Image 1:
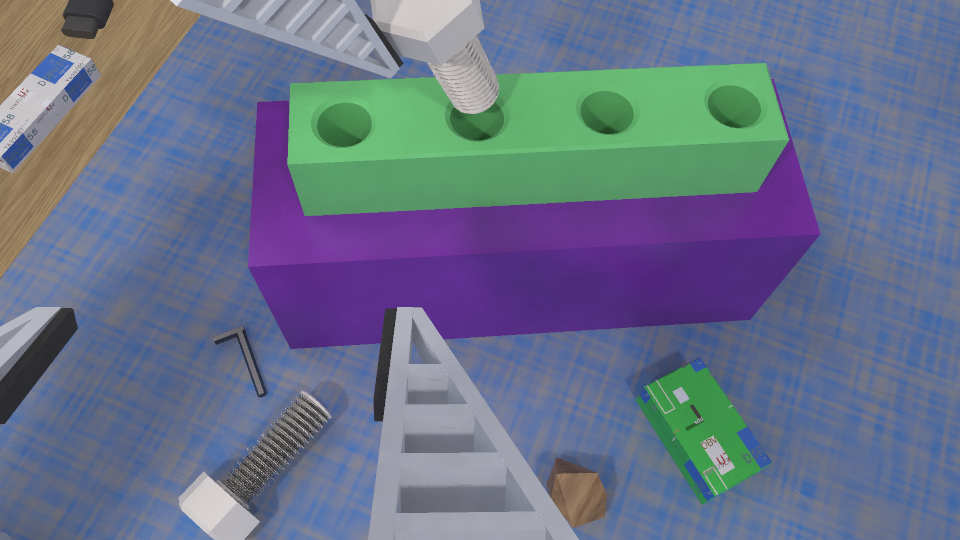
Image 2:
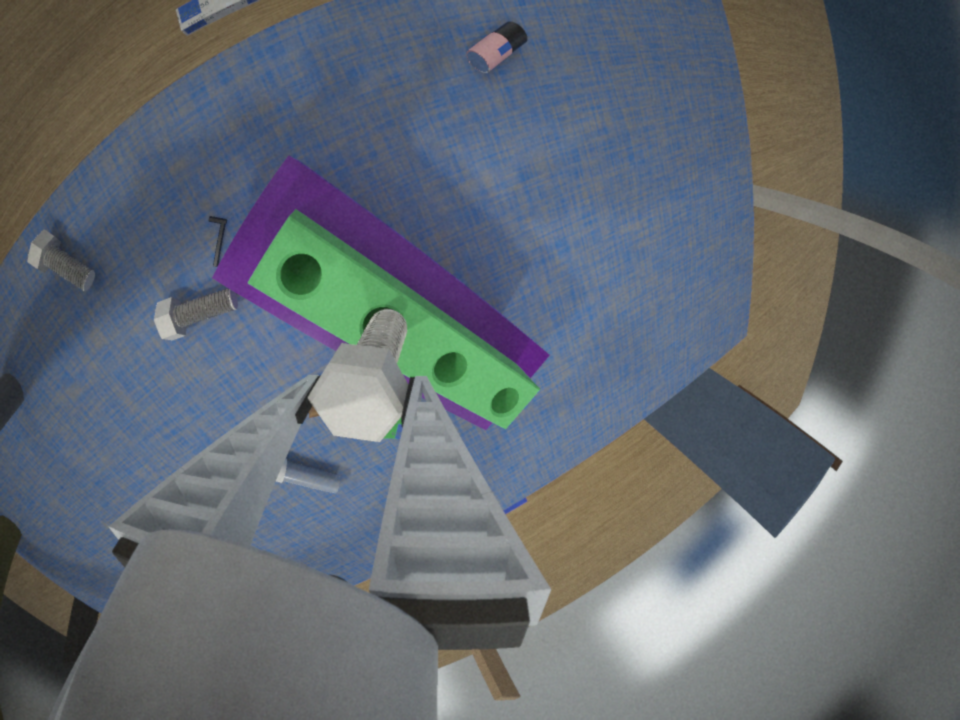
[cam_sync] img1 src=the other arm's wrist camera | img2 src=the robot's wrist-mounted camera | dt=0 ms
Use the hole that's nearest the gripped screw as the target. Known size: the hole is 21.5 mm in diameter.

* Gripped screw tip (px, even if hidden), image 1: [475, 91]
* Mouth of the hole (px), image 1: [477, 115]
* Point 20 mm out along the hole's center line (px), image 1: [478, 81]
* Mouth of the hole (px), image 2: [382, 326]
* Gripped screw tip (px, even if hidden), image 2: [388, 326]
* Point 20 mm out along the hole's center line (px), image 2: [388, 342]
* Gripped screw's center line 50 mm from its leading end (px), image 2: [367, 375]
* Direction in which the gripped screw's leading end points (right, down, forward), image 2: [-0.04, -0.46, 0.88]
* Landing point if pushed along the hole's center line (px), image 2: [386, 319]
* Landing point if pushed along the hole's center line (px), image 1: [474, 106]

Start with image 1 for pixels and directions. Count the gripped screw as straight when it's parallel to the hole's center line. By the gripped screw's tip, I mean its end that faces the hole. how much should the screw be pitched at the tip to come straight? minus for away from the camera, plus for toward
+14°

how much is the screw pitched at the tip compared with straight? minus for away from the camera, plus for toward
-14°

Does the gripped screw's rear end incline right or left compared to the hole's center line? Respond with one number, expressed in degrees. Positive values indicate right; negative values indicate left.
-15

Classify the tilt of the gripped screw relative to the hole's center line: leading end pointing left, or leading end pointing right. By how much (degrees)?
Right, 15°

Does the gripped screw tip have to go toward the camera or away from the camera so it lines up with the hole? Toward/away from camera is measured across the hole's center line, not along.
Toward
